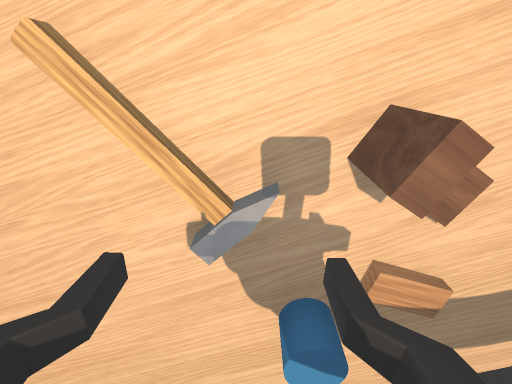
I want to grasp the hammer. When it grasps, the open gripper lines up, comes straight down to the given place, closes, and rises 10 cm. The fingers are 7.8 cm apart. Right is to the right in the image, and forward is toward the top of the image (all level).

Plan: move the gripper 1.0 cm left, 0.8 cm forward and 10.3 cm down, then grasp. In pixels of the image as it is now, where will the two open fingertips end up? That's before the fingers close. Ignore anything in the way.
(172, 165) and (279, 168)

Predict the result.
A finger hits the hammer on the way in.

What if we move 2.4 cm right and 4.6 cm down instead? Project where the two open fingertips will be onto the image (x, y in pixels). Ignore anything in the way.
(207, 211) and (349, 215)

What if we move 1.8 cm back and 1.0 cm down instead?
(142, 284) and (315, 288)

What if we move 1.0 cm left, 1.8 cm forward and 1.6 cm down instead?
(110, 208) and (297, 213)

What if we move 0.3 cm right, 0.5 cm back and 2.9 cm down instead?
(160, 236) and (316, 240)
